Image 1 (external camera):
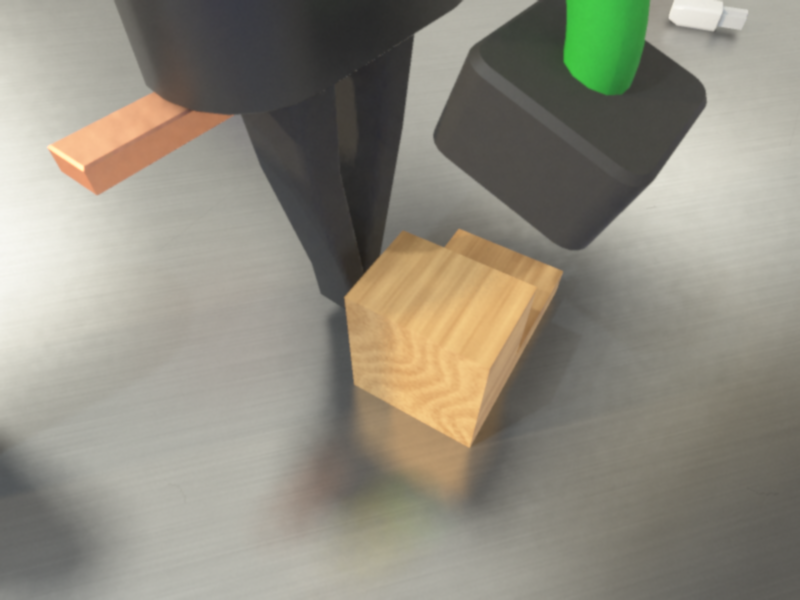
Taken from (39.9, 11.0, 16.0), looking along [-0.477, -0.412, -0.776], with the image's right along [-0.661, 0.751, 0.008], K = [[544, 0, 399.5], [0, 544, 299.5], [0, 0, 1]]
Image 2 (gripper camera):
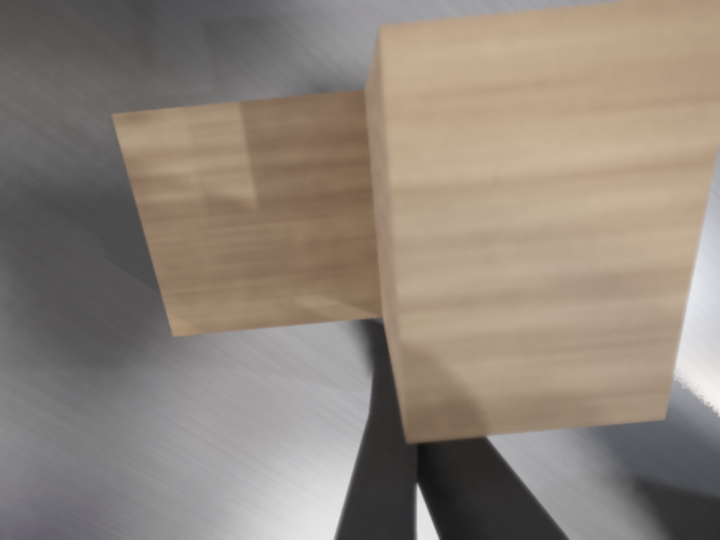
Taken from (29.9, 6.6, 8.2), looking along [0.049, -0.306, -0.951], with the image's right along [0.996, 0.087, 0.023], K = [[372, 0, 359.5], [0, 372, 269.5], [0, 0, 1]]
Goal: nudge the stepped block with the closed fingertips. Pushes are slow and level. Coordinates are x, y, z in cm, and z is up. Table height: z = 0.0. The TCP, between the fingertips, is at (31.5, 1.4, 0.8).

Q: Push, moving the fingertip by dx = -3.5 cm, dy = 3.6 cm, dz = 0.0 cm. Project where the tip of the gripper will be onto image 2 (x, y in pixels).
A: (251, 220)

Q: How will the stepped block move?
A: It slides, and turns clockwise by about 40° (seen from above).
